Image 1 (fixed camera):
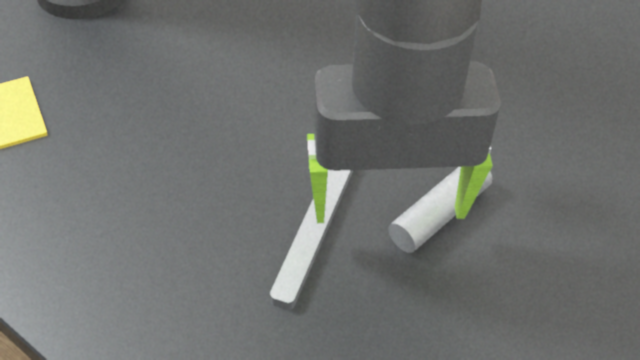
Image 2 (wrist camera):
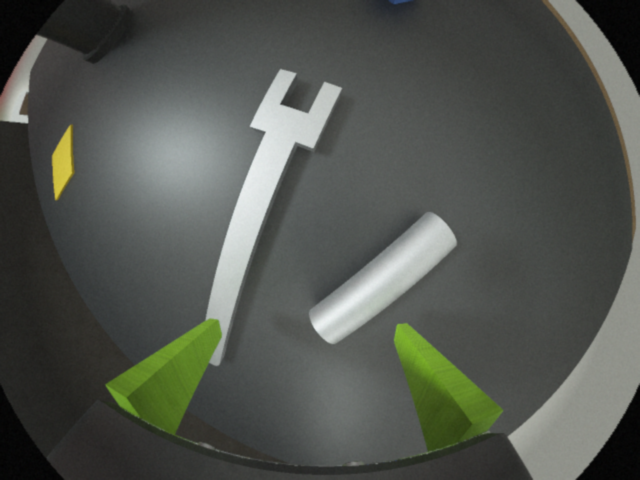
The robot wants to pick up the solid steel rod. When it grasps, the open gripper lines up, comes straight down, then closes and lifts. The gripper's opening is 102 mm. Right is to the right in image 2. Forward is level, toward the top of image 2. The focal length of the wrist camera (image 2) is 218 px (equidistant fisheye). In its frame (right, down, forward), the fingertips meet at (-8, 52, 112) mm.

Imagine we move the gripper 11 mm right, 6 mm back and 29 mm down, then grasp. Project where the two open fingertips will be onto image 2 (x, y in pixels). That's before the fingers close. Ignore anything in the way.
(252, 314) and (397, 315)

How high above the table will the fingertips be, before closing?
5 mm

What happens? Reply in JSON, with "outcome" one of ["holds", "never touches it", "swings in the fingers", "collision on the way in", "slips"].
{"outcome": "slips"}

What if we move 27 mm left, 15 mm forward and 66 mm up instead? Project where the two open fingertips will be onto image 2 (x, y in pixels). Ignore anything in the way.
(104, 362) and (374, 420)

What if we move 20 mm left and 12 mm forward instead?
(189, 306) and (364, 316)

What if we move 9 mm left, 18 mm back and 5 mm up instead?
(210, 352) and (378, 362)

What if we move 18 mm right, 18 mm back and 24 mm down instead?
(262, 332) and (406, 331)

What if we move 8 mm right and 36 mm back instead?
(242, 372) and (397, 374)

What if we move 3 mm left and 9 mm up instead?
(209, 335) and (394, 342)
